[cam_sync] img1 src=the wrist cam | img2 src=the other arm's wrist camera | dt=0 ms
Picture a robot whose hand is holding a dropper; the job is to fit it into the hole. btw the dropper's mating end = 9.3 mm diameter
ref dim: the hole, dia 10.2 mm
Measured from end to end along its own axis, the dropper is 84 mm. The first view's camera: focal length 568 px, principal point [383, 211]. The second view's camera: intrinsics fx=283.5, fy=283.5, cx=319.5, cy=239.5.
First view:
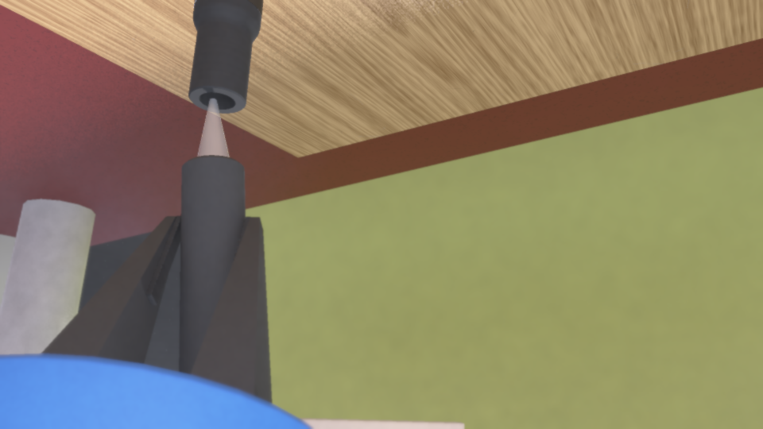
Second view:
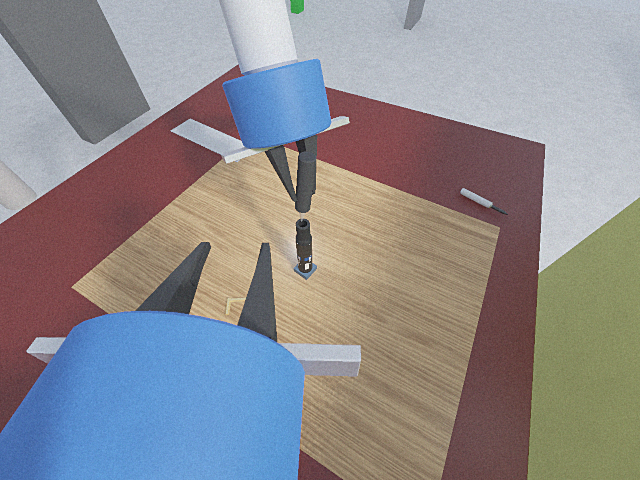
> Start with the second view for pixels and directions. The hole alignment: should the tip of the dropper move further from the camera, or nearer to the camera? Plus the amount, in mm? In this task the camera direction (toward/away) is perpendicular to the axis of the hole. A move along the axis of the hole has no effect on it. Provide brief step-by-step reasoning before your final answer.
The second view: tip at [301, 220], hole at [302, 223]
The first view: tip at [213, 100], hole at [217, 101]
Let g be the gap along the axis, d the offset away from the second view's camera, and s the offset to the right in the second view
s ≈ -1.4 mm
In the second view it looks 3.1 mm out along the axis: 0.63 g + 0.78 d = 3.1
In the first view it looks -0.1 mm out along the axis: 0.89 g - 0.45 d + 0.04 s = -0.1
Solving: g = 1.4 mm, d = 2.9 mm
=> nearer, 2.9 mm

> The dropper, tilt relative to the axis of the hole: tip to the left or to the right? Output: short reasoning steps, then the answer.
Tip at [301, 220]
50 mm back along its center line: [304, 186]
If it were straight, that would be at [299, 188]
The difference has a component of 5.4 px to the right
At about 1.03 px/mm, that's 5.4 / 1.03 = 5.2 mm
Its rear end leans asin(5.2 / 50) = 6° that way, so its tip points to the left
=> left

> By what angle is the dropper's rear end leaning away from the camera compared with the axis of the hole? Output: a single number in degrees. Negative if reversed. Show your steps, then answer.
If it were straight, the dropper would be seen about 39° from end-on
It's seen about 42° from end-on
Its rear end leans 42 - 39 = 3° further from the camera, so its tip points nearer to the camera
=> 3
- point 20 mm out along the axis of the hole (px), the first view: [209, 165]
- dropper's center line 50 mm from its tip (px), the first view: [214, 274]
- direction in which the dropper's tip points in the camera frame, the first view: [-0.09, -0.95, 0.30]
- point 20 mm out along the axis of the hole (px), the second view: [302, 211]
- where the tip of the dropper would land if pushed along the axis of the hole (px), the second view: [301, 221]
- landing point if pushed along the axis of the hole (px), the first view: [213, 95]
